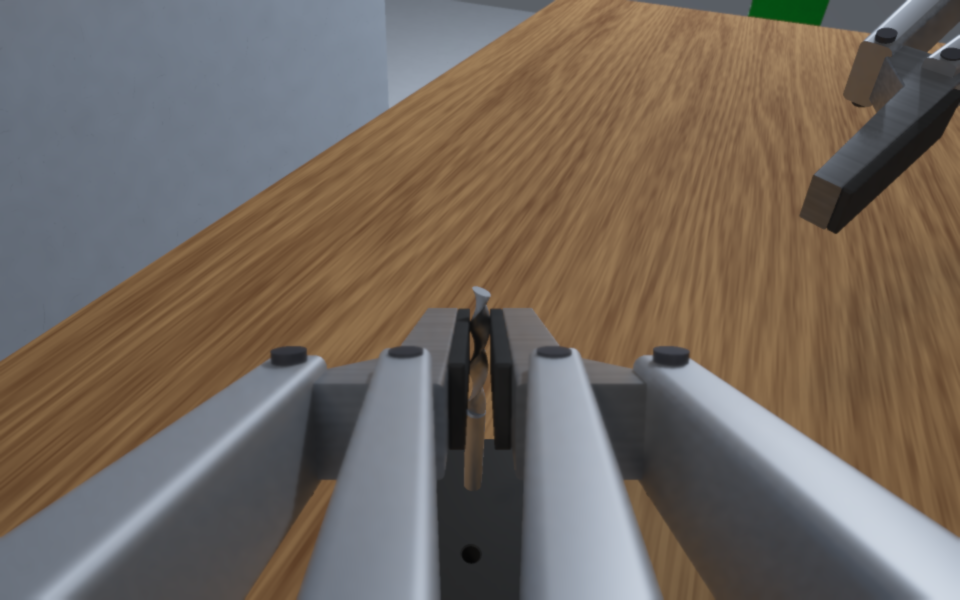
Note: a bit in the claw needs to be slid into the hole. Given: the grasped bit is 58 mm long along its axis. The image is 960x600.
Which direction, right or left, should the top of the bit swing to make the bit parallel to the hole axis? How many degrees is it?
1.0° right
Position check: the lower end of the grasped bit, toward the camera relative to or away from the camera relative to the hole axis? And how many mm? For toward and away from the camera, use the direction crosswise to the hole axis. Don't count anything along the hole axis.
9.4 mm away
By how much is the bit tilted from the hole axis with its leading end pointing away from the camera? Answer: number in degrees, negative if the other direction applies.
-1.8
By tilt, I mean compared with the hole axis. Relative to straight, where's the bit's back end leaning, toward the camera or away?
It's leaning away from the camera.
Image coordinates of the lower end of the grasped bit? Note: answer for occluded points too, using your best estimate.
(472, 484)
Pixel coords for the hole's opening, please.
(471, 554)
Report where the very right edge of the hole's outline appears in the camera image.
(480, 554)
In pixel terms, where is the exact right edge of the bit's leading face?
(479, 485)
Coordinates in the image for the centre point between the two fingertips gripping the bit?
(480, 338)
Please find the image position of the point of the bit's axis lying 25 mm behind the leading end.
(475, 412)
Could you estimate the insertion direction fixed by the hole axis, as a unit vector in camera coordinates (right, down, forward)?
[-0.05, 0.79, 0.61]
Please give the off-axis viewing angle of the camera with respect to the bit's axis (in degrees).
37.5
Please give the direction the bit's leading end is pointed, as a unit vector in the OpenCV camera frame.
[-0.04, 0.81, 0.58]
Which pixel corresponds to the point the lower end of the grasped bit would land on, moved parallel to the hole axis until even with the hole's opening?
(470, 519)
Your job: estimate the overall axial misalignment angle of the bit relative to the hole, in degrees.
2.0
